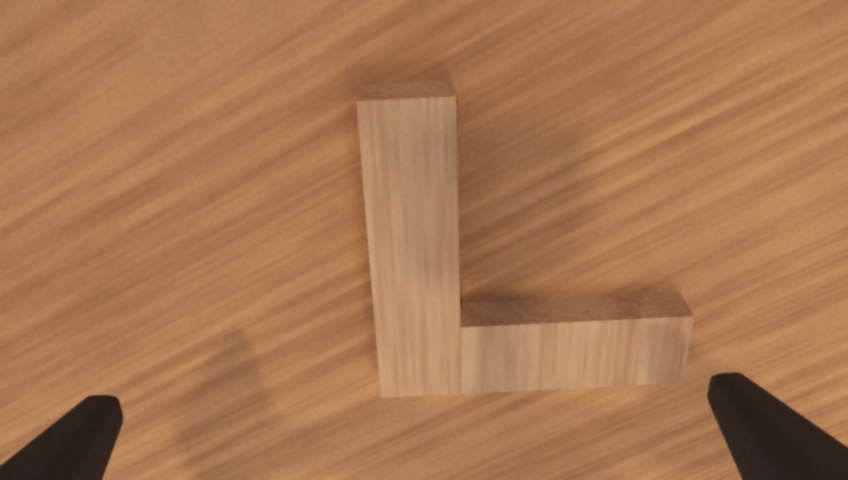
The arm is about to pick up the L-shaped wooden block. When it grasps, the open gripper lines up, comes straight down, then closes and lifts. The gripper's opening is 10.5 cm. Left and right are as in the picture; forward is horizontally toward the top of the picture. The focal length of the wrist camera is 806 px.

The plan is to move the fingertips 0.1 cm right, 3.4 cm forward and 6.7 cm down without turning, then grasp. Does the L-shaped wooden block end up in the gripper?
Yes

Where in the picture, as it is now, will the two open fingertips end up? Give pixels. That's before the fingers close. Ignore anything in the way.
(185, 98) and (640, 84)

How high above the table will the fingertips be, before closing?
0.4 cm

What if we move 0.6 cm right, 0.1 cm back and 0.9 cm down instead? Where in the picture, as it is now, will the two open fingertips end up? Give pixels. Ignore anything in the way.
(170, 377) and (725, 358)
